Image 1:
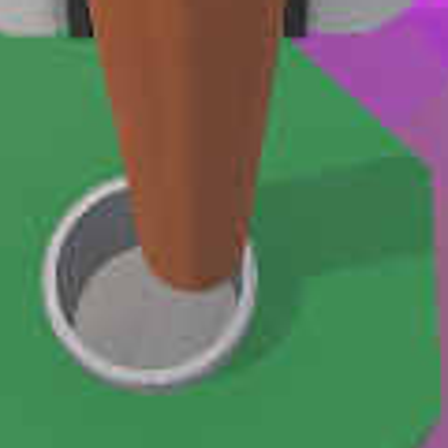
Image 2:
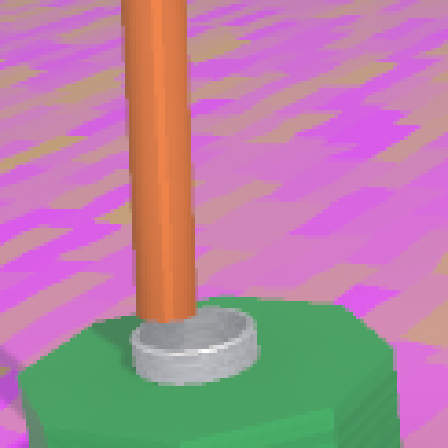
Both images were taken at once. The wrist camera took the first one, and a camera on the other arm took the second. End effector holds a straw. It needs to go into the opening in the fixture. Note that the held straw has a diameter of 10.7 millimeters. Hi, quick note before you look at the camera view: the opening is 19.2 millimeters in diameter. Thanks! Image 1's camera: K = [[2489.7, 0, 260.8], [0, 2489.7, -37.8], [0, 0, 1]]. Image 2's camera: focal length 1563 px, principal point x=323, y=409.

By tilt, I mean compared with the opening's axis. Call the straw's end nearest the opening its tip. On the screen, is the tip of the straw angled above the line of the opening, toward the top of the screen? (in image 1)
Yes
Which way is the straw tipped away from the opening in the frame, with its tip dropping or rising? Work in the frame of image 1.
rising
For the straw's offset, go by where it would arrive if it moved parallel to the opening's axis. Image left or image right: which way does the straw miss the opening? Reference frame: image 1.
Image right
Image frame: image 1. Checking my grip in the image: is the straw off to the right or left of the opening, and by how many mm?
Right, 4.5 mm
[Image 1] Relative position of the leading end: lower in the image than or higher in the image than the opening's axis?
higher
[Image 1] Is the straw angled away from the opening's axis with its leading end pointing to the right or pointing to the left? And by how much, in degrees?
1 deg left
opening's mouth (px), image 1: x=149, y=276
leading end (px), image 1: x=193, y=239
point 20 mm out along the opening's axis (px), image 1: x=142, y=235
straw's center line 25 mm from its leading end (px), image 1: x=192, y=209
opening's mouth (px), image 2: x=192, y=328
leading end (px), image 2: x=166, y=312
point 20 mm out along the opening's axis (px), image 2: x=177, y=219
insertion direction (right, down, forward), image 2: [0.09, 0.91, 0.41]
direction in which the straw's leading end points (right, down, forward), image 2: [0.00, 0.93, 0.37]
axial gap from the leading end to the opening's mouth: 2.2 mm
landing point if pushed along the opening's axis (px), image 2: x=168, y=324
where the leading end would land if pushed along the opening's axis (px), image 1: x=193, y=244
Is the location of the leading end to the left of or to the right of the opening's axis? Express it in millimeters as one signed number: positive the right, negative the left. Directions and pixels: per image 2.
-4.2
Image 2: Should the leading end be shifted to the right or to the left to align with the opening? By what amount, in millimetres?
4.2 mm right
